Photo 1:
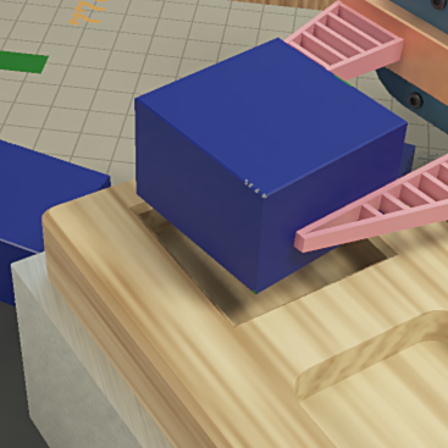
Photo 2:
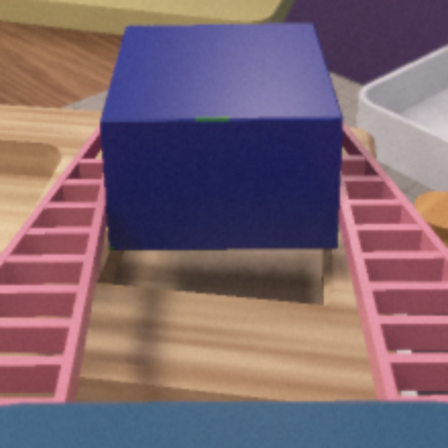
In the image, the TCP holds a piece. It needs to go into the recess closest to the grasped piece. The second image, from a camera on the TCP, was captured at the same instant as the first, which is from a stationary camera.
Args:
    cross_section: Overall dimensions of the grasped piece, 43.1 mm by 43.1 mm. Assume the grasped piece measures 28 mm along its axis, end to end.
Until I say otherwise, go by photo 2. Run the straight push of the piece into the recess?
Not yet. Twist the piece 7.9° clockwise, as seen from its tail end. Then guide it straight in.
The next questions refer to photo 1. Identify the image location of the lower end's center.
(263, 206)
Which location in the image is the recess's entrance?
(262, 230)
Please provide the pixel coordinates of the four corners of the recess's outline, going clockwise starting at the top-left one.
(138, 209), (285, 155), (388, 252), (235, 320)
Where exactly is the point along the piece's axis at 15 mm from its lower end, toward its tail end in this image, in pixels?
(267, 156)
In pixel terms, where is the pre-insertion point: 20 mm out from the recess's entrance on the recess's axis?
(267, 166)
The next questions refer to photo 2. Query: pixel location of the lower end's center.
(222, 184)
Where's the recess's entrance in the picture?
(222, 216)
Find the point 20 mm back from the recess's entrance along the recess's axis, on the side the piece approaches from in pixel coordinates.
(221, 136)
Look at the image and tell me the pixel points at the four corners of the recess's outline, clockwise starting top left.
(145, 154), (324, 167), (323, 298), (96, 276)
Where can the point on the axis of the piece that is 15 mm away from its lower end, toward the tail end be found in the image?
(221, 123)
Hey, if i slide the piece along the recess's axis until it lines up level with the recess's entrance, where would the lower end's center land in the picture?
(222, 215)
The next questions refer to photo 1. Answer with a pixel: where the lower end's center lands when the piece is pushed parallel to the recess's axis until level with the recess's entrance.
(261, 231)
